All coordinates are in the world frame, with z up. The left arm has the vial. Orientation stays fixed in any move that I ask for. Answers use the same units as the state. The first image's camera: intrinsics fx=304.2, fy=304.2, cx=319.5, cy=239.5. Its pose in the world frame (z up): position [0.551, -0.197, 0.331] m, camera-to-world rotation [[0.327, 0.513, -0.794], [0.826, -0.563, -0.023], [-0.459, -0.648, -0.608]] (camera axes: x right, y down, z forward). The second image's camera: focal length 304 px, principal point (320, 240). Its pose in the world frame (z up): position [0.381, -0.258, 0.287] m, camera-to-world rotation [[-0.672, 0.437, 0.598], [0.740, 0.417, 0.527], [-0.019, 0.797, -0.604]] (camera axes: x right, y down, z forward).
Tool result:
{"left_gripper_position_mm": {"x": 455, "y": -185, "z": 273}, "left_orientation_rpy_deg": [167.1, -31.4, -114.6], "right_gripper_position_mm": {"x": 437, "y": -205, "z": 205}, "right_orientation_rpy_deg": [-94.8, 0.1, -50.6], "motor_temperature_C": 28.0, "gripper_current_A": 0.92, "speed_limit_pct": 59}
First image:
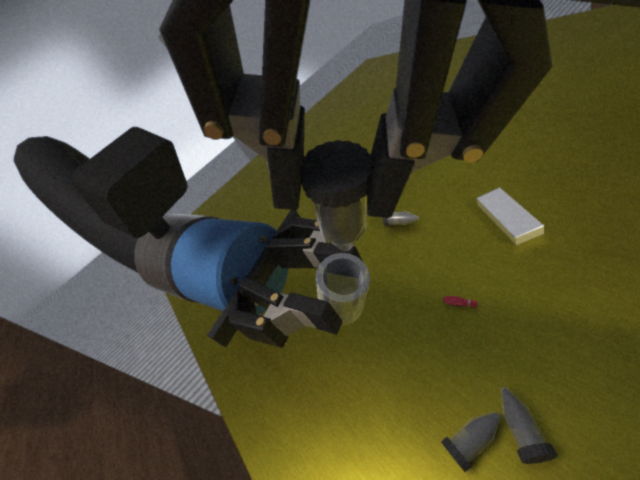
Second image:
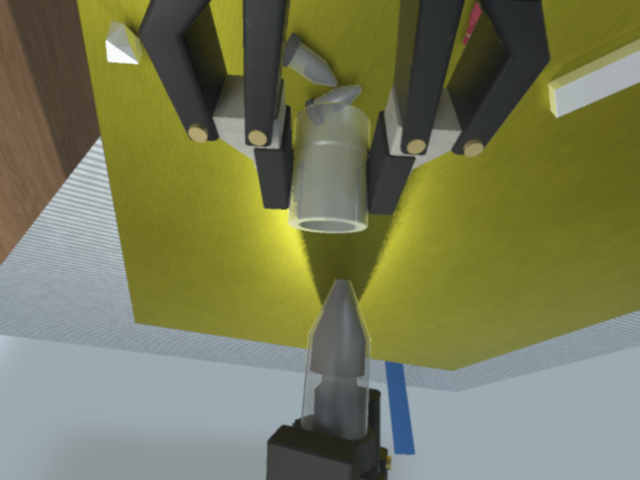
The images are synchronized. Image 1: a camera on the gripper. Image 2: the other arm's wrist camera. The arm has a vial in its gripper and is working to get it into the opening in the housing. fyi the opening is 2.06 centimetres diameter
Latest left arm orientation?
[167.1, -31.4, -114.6]
